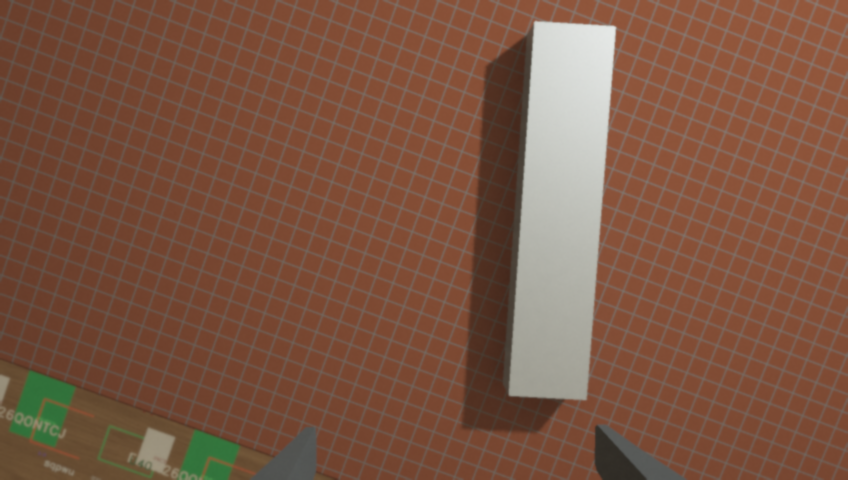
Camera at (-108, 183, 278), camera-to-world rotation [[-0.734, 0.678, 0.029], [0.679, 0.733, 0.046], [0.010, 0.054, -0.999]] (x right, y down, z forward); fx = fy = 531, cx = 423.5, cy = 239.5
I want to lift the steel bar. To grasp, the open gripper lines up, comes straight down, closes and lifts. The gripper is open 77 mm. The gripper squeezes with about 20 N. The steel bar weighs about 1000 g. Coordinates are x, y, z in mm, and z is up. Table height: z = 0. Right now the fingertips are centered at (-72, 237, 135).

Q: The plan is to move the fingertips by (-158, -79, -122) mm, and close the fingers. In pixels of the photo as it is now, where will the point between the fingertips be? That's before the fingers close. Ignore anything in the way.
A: (566, 6)

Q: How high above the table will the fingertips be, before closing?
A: 13 mm

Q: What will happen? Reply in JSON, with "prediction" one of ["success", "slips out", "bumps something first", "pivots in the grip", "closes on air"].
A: {"prediction": "closes on air"}
